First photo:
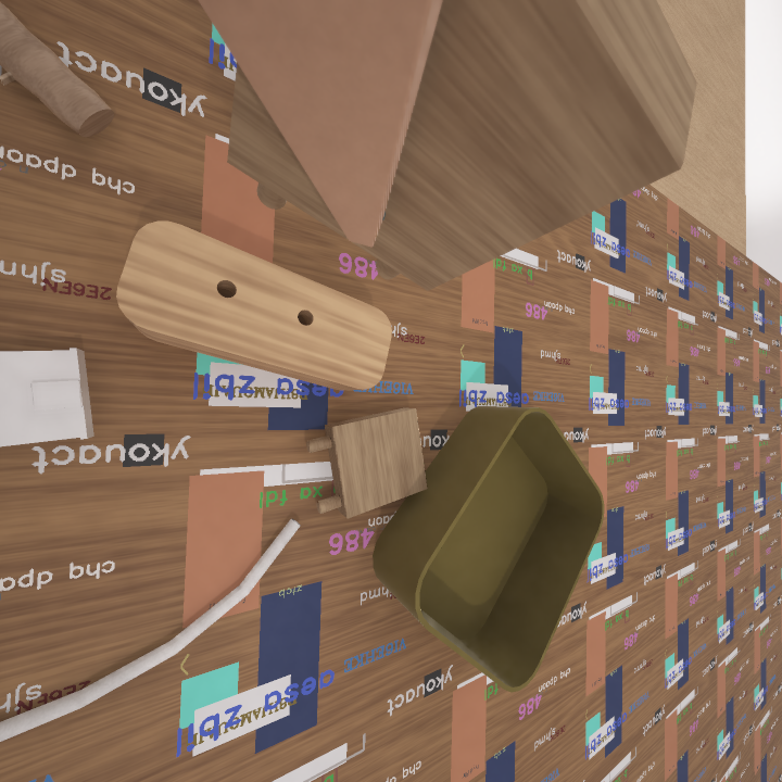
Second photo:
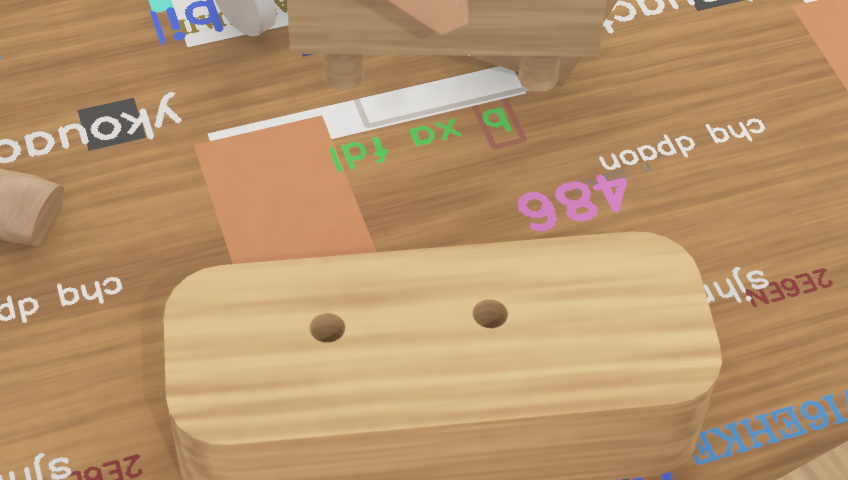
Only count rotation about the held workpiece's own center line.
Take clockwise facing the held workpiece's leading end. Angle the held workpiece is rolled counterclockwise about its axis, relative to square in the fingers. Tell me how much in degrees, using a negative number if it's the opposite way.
-0.3
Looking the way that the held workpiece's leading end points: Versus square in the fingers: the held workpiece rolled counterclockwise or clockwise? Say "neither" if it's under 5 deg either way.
neither
